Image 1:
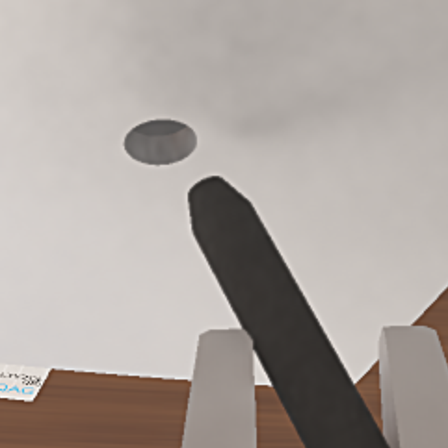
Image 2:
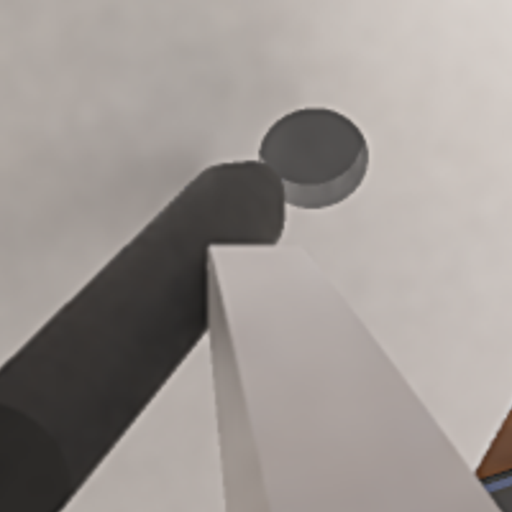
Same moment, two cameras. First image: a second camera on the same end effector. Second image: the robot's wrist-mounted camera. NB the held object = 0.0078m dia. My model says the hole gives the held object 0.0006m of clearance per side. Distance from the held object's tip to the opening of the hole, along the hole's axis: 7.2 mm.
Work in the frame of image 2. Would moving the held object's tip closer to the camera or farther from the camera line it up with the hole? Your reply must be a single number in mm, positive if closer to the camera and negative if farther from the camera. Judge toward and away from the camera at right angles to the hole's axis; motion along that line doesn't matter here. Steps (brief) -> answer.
Image 2: tip at (254, 190), hole at (313, 159)
Image 1: tip at (206, 189), hole at (160, 142)
Let g be the gap along the axis, d the offset away from image 2's camera, and s the offset to the right in image 2
s ≈ -4.9 mm
In image 2 it looks 1.7 mm out along the axis: 0.41 g + 0.91 d + 0.05 s = 1.7
In image 1 it looks 5.9 mm out along the axis: 0.78 g - 0.62 d + 0.09 s = 5.9
Solving: g = 7.2 mm, d = -1.1 mm
Answer: -1.1
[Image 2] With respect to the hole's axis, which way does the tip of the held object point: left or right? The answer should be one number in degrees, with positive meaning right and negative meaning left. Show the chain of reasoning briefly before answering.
Tip at (254, 190)
30 mm back along its center line: (94, 366)
If it were straight, that would be at (265, 404)
The difference has a component of 167.2 px left
At about 16.93 px/mm, that's 167.2 / 16.93 = 9.9 mm
Its rear end leans asin(9.9 / 30) = 19° that way, so its tip points right
Answer: +19
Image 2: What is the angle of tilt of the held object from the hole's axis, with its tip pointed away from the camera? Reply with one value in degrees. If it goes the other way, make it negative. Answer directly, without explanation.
+5
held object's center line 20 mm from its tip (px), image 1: (280, 326)
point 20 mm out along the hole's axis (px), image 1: (170, 282)
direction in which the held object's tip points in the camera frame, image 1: [-0.40, -0.73, 0.55]
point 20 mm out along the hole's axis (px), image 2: (330, 274)
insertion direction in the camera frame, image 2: [0.04, -0.41, 0.91]
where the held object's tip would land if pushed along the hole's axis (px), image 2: (252, 152)
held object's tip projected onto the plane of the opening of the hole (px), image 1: (201, 142)
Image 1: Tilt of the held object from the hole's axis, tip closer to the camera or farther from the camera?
closer
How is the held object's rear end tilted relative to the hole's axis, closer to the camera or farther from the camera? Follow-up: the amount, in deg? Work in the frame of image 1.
3 deg farther
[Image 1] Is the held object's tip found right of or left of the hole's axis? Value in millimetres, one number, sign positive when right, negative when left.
+5.0
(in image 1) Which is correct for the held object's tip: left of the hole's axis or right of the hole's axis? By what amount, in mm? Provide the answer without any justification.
5.0 mm right
